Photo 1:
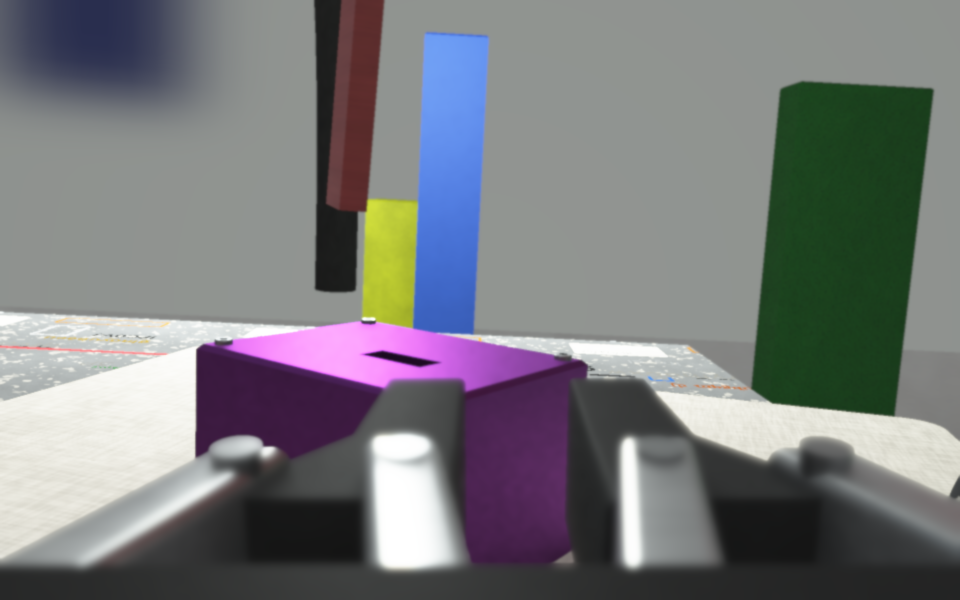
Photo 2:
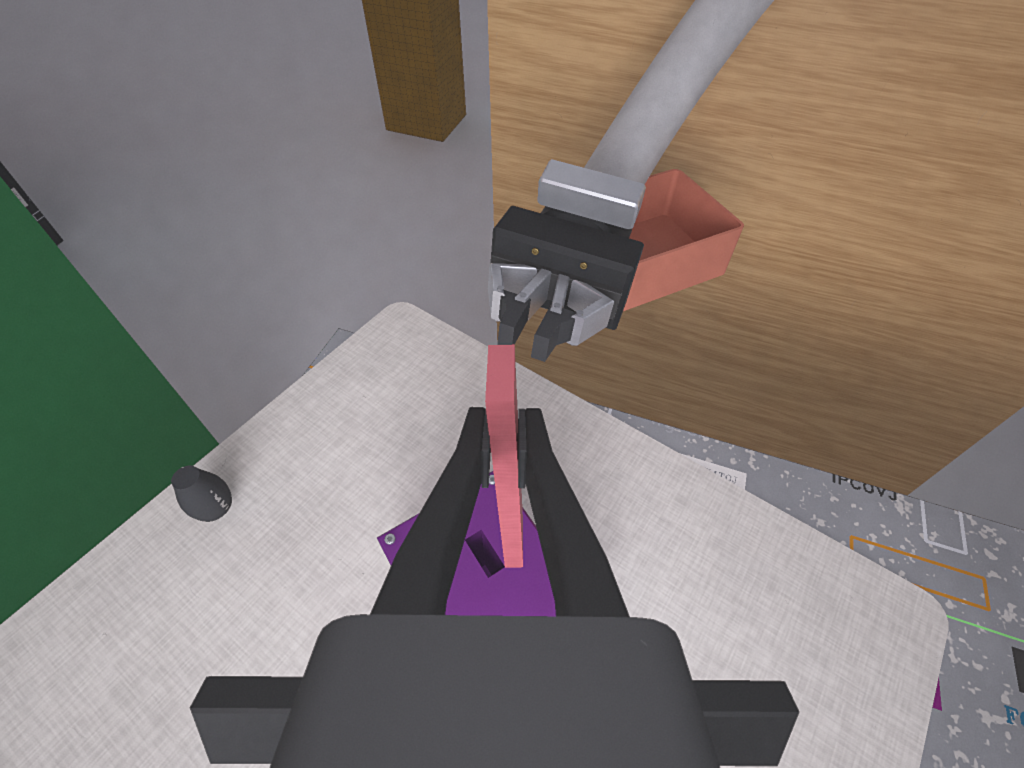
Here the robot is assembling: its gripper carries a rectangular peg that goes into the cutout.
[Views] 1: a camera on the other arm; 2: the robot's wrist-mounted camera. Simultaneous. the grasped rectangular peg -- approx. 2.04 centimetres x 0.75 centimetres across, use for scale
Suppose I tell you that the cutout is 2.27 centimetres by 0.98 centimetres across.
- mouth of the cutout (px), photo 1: (400, 358)
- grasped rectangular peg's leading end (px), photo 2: (514, 543)
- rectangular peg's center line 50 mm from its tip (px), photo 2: (509, 483)
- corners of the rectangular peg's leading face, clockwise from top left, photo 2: (505, 521), (523, 521), (523, 567), (504, 567)
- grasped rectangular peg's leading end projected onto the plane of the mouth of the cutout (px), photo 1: (341, 351)
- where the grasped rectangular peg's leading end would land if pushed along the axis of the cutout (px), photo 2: (513, 575)
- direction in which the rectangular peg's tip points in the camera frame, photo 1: [-0.11, 0.98, 0.17]

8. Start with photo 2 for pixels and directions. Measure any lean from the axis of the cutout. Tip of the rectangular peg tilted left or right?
Right

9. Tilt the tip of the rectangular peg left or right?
Left
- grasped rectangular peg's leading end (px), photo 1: (345, 207)
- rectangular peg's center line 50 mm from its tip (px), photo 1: (360, 22)

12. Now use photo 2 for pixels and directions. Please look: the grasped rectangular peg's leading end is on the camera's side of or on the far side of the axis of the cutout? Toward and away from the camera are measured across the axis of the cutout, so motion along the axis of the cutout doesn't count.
camera's side

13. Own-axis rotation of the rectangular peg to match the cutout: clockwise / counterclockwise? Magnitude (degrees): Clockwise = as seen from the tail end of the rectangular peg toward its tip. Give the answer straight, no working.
counterclockwise, 34°

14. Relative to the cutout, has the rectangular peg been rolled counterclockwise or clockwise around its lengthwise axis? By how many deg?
clockwise, 34°
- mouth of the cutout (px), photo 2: (484, 553)
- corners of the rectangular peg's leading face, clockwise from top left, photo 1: (326, 203), (351, 205), (366, 212), (339, 210)
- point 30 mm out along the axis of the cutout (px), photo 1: (404, 251)

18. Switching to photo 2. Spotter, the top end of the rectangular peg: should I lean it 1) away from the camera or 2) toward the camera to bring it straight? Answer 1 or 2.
2

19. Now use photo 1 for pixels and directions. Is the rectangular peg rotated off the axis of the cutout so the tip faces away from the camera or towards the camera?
away
